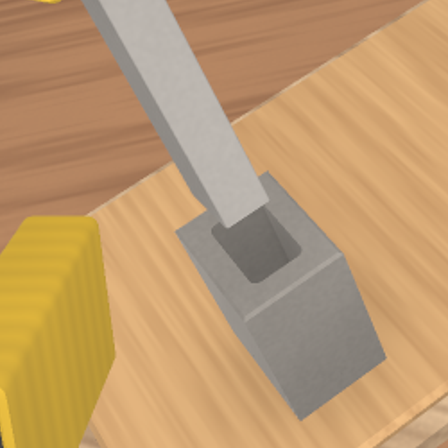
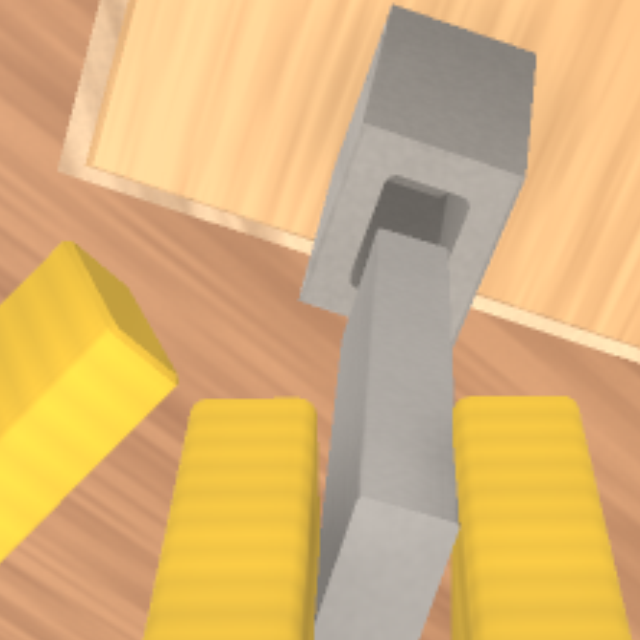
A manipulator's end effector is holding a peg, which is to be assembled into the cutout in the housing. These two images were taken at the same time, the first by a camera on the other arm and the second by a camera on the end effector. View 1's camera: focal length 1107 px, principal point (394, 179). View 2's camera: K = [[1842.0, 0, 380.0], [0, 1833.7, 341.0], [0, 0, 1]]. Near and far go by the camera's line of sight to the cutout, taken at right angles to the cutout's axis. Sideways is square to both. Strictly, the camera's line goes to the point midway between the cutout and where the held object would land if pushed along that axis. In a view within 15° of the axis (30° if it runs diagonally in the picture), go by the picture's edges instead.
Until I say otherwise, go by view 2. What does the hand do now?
Tilt the peg's tail end 3 deg to the left and 13 deg further from the camera, pivoting on its leading end. Then guide it straight in.
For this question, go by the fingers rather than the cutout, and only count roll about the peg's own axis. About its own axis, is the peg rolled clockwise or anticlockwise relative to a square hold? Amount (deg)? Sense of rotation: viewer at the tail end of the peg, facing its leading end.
Clockwise, 18 deg
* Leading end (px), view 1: (230, 197)
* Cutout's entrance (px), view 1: (255, 240)
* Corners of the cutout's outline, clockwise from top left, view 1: (208, 229), (257, 197), (305, 251), (253, 286)
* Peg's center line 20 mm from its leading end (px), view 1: (149, 49)
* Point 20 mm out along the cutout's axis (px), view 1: (197, 124)
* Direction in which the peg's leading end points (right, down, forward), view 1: [0.33, 0.76, 0.56]
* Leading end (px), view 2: (394, 296)
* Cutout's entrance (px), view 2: (408, 243)
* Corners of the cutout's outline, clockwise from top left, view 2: (388, 172), (473, 200), (427, 311), (345, 285)
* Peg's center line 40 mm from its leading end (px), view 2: (384, 539)
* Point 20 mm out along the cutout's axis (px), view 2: (381, 386)
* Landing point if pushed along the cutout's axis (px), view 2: (404, 241)
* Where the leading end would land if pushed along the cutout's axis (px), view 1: (253, 241)
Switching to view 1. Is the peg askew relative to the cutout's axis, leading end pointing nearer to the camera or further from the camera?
Nearer
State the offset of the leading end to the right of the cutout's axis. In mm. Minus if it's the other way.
0
